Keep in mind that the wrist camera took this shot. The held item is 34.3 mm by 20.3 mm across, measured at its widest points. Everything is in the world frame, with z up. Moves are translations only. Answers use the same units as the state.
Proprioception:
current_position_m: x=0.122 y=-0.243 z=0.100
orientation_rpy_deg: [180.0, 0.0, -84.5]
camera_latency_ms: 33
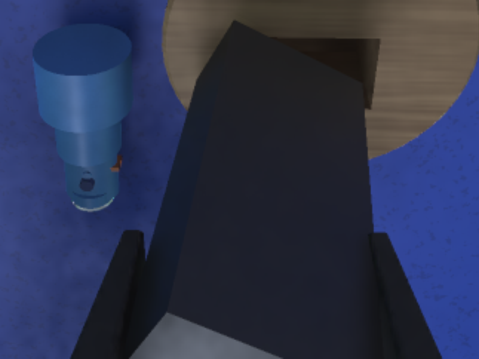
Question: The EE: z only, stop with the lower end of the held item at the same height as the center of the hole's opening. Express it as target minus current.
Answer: x=0.000 y=0.000 z=-0.003

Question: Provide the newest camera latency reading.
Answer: 33 ms
